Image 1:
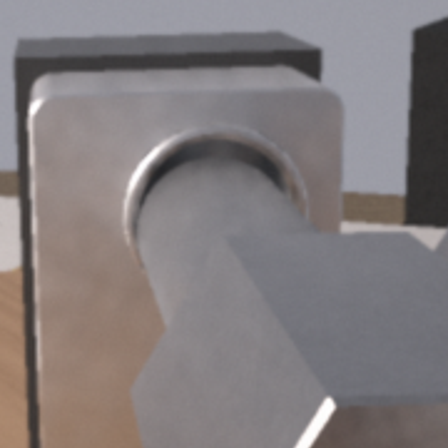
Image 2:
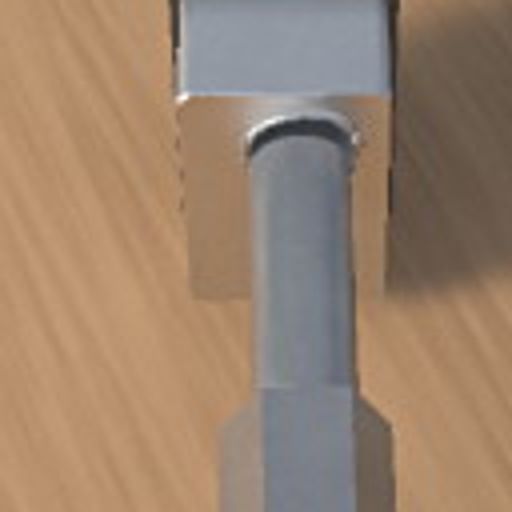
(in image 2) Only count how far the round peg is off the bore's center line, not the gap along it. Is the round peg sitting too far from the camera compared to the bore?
Yes
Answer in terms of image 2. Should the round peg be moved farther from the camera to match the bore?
No
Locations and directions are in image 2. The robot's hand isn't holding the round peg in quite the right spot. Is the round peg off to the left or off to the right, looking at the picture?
It's off to the left.
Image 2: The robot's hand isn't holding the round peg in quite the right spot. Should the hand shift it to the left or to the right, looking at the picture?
It should shift it to the right.
